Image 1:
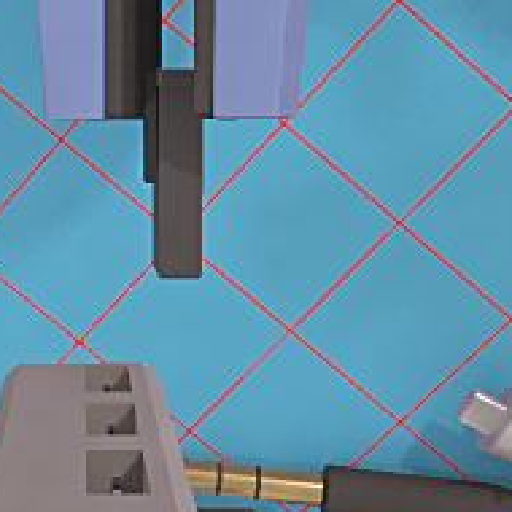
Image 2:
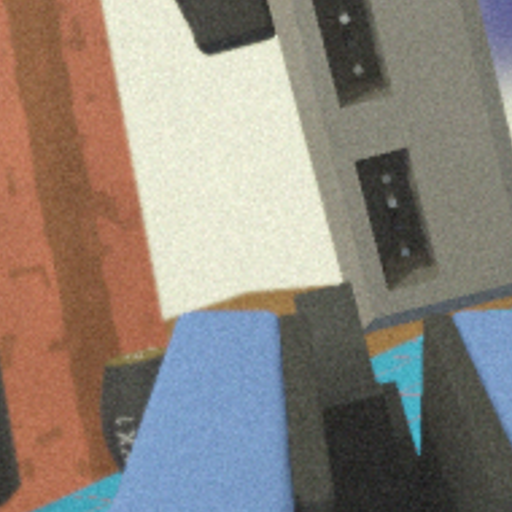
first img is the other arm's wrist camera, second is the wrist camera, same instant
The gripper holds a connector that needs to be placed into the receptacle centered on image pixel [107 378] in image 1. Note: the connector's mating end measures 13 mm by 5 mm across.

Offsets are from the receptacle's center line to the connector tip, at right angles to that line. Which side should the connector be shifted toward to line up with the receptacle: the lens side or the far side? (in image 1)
the lens side
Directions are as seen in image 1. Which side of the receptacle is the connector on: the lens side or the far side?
the far side
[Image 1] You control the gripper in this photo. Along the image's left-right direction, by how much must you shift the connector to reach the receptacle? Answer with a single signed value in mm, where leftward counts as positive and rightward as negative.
+8.0 mm
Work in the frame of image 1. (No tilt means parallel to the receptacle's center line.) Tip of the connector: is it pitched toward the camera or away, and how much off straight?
Toward, 2°
